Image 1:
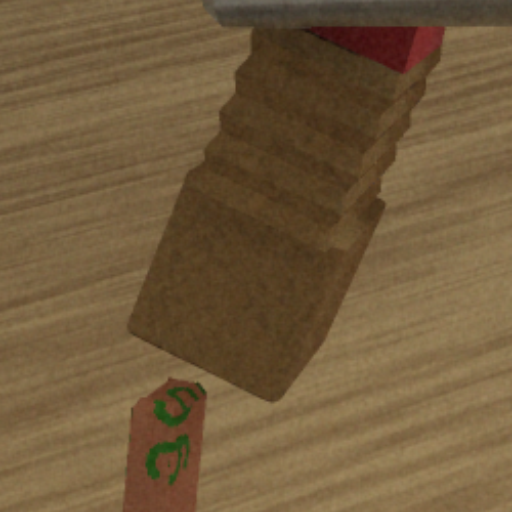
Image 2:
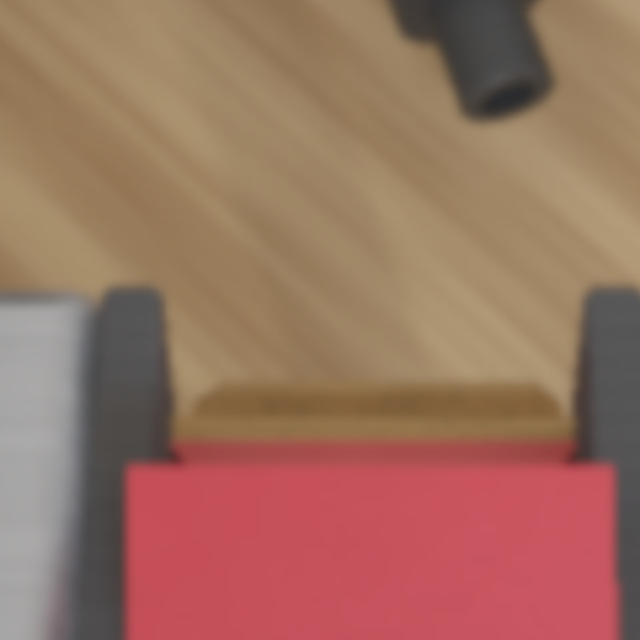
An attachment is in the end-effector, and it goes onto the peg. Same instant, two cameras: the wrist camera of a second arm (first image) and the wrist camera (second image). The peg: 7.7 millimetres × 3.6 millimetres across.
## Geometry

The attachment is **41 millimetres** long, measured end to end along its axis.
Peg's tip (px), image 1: (171, 390)
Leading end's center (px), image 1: (229, 336)
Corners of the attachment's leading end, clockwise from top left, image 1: (121, 331), (188, 274), (325, 341), (275, 407)
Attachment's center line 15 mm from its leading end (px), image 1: (304, 161)
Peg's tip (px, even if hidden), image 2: (298, 464)
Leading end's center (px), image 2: (379, 510)
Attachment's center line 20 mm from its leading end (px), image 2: (376, 551)
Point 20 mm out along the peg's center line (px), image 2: (316, 354)
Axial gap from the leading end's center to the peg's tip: 4 mm
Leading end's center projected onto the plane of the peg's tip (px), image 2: (374, 527)
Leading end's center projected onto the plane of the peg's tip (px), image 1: (224, 384)

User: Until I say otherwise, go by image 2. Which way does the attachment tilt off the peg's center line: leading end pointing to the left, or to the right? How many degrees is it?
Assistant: Right, 4°

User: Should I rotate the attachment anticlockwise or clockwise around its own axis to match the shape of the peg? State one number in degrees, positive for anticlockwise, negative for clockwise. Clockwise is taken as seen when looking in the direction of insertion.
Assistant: -2

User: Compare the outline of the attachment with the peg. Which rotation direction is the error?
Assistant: Counterclockwise

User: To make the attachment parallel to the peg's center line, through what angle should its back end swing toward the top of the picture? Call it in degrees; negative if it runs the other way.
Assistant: 18

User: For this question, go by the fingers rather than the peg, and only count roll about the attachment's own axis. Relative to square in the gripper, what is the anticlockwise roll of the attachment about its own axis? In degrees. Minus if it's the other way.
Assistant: 0

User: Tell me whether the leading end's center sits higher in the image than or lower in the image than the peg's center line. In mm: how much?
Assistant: Lower, 3 mm

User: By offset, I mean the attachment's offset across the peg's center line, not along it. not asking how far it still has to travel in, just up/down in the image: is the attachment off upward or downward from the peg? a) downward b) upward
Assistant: a
